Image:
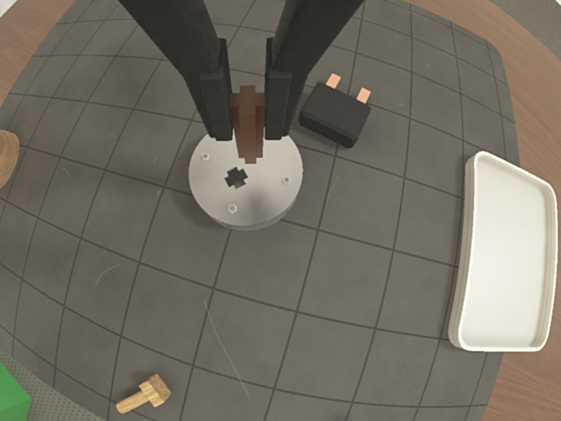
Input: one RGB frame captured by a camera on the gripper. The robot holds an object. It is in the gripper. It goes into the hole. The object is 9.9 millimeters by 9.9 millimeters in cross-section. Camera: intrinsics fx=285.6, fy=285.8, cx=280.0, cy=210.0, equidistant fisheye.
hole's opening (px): x=236, y=177
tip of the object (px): x=250, y=152
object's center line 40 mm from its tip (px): x=247, y=101
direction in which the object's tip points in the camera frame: [-0.07, 0.18, 0.98]
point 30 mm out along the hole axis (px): x=228, y=153
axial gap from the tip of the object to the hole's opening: 31.0 mm
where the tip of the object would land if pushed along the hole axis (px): x=253, y=177
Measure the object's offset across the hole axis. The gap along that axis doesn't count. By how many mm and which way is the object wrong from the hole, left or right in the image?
9.0 mm right
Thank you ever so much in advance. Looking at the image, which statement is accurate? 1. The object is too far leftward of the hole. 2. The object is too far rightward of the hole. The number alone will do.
2
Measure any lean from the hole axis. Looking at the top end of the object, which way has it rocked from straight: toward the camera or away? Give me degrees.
Toward the camera, 3°
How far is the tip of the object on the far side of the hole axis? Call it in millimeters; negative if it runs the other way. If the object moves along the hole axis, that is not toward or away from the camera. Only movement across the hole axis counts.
-2.3
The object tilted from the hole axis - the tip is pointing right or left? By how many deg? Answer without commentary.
left, 1 degree
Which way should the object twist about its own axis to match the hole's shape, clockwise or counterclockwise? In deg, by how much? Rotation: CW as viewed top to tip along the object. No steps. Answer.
counterclockwise, 27 degrees
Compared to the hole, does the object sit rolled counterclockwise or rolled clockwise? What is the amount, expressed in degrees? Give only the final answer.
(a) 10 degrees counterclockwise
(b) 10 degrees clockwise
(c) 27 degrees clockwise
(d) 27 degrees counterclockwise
c
